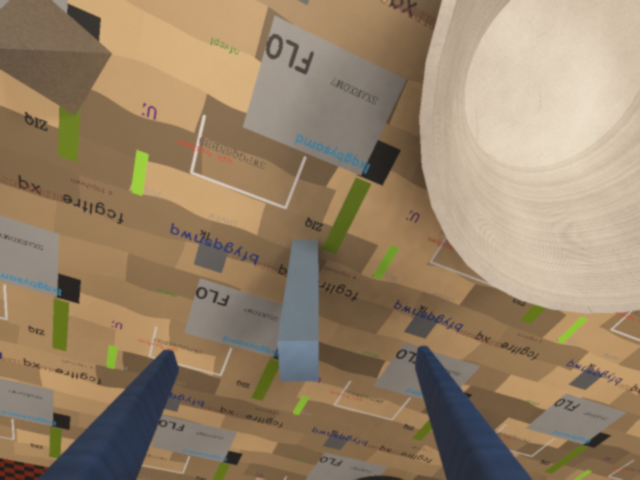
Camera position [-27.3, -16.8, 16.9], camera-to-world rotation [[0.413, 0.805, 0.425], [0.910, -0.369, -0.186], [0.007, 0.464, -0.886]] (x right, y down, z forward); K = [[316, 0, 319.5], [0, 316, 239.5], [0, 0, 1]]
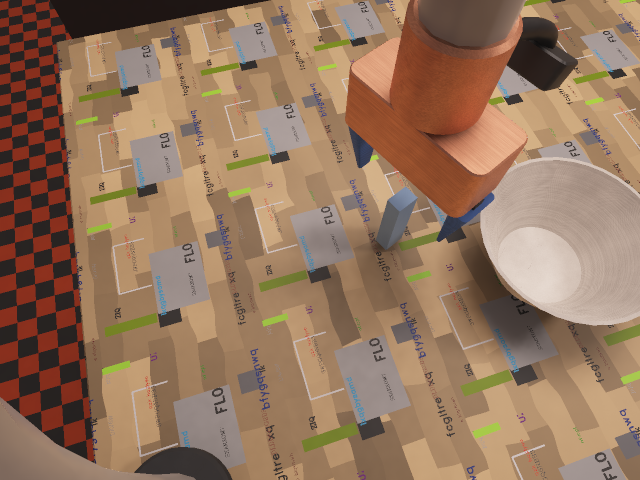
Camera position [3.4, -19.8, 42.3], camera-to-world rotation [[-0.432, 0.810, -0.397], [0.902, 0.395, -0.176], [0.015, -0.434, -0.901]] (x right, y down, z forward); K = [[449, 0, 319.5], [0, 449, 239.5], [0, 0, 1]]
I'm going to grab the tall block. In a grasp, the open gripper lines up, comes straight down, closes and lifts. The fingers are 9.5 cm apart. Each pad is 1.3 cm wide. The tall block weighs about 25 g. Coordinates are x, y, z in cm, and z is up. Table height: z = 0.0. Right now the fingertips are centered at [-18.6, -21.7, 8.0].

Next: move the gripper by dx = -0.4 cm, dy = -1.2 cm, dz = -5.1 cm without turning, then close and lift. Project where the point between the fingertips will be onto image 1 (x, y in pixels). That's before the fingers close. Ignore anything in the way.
[278, 285]

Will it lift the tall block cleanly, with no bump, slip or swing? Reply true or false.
true

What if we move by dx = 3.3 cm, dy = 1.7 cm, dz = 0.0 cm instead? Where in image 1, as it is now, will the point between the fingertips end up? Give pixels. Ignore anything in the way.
[365, 396]

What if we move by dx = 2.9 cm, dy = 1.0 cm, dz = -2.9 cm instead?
[341, 344]

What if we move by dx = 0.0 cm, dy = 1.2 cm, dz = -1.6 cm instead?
[323, 319]

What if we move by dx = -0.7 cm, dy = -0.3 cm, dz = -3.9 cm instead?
[289, 288]

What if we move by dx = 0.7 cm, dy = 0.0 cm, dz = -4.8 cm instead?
[307, 296]

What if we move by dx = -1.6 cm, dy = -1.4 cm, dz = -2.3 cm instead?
[255, 302]

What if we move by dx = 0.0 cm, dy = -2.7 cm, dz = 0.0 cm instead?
[237, 377]
